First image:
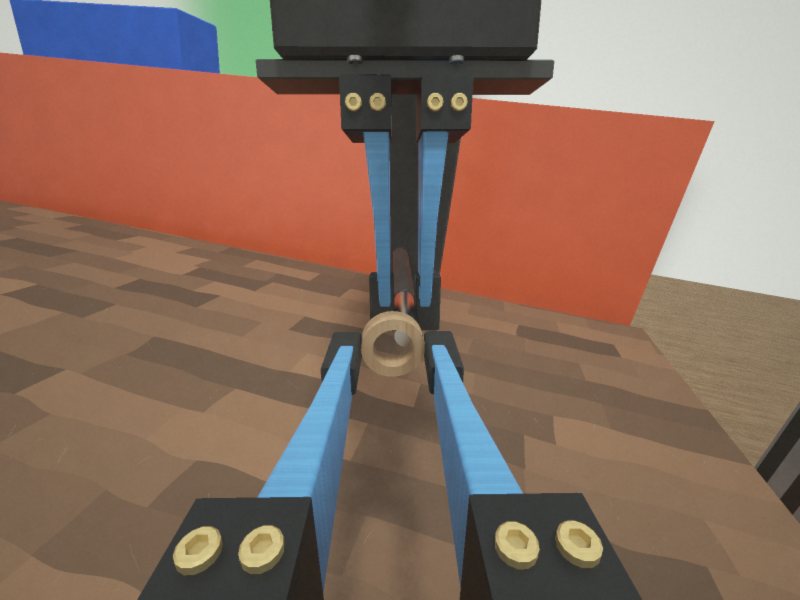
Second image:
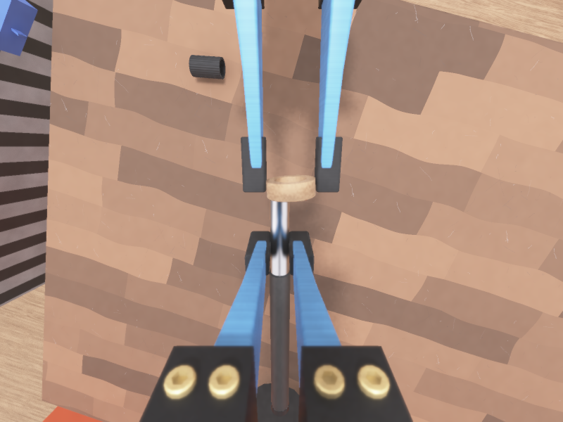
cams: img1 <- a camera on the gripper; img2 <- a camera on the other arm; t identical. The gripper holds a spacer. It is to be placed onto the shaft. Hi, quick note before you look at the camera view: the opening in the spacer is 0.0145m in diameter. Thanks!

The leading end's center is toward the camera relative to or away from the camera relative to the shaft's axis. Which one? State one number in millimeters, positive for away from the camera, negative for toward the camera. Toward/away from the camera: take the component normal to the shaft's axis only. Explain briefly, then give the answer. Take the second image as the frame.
The second image: leading end at (291, 195), shaft at (279, 197)
The first image: leading end at (392, 338), shaft at (406, 336)
Let g be the gap along the axis, d the offset away from the second image's camera, and s the offset to the right in the second image
s ≈ 5.4 mm
In the second image it looks 1.0 mm out along the axis: 0.97 g + 0.25 d - 0.01 s = 1.0
In the first image it looks 0.6 mm out along the axis: 0.44 g + 0.9 d - 0.08 s = 0.6
Solving: g = 0.9 mm, d = 0.7 mm
So: 0.7
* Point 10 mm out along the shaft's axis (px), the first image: (407, 348)
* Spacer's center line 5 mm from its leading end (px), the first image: (392, 345)
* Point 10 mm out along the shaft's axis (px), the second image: (279, 176)
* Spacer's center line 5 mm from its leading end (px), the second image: (290, 185)
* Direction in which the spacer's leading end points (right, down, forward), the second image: [0.06, 0.95, 0.30]
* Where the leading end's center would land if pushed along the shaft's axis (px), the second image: (291, 197)
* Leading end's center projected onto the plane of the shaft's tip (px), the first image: (392, 337)
